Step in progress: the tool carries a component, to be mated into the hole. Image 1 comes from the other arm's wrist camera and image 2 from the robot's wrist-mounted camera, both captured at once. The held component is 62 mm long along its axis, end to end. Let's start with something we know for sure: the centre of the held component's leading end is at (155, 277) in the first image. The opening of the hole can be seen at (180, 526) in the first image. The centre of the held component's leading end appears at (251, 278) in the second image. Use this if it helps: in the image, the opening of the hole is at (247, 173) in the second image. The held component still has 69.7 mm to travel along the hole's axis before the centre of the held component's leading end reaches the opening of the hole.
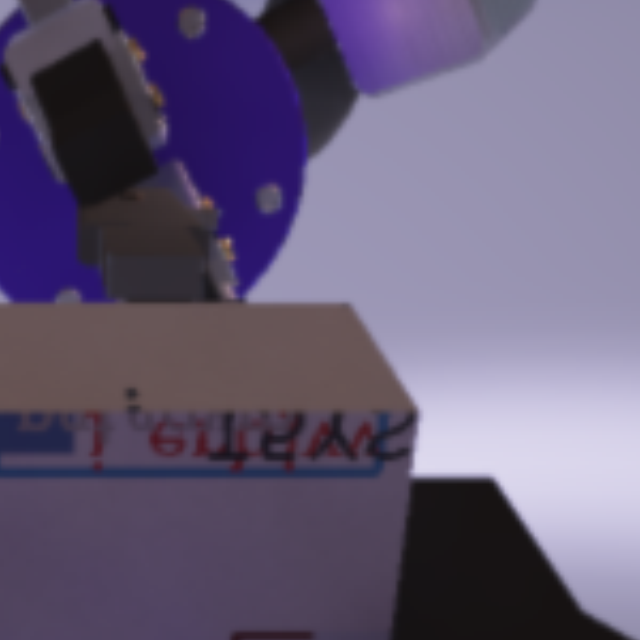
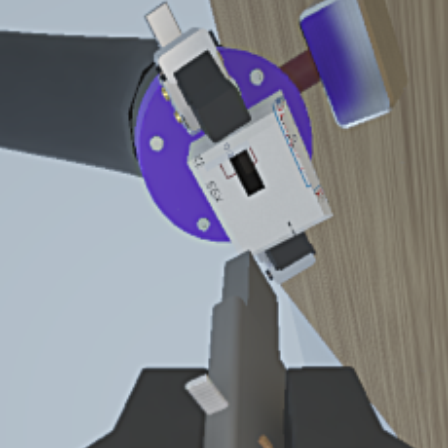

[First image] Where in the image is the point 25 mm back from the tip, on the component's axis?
(140, 241)

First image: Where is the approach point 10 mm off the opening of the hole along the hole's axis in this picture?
(172, 472)

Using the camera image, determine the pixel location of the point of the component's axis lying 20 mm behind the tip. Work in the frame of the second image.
(250, 337)

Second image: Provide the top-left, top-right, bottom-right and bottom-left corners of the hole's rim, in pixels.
(228, 158), (246, 148), (265, 187), (248, 197)

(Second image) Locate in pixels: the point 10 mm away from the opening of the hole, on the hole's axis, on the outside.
(248, 184)

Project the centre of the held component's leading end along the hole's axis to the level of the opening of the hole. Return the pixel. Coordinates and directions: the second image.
(244, 168)

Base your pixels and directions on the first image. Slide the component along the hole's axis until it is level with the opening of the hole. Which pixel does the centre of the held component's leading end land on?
(201, 528)

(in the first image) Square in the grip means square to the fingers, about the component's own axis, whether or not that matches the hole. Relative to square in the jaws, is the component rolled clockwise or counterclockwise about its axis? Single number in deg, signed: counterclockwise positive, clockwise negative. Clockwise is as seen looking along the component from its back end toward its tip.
29.0

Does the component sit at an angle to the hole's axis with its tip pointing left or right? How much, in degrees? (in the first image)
2.4 deg right

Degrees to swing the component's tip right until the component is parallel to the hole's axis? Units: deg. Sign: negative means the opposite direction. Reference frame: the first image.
-2.4

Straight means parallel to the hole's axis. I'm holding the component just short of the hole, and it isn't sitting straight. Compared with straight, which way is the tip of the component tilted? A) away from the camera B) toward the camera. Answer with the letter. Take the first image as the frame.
B

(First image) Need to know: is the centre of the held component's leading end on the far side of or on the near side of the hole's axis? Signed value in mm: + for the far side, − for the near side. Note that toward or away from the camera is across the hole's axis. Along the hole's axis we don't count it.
0.4

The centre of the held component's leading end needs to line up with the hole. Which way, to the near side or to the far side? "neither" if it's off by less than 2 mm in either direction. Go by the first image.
neither

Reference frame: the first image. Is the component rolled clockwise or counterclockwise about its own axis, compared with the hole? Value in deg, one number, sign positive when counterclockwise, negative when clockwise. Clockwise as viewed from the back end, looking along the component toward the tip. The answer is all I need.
1.8

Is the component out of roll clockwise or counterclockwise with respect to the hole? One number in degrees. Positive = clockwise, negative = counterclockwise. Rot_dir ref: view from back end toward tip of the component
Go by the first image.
-1.8
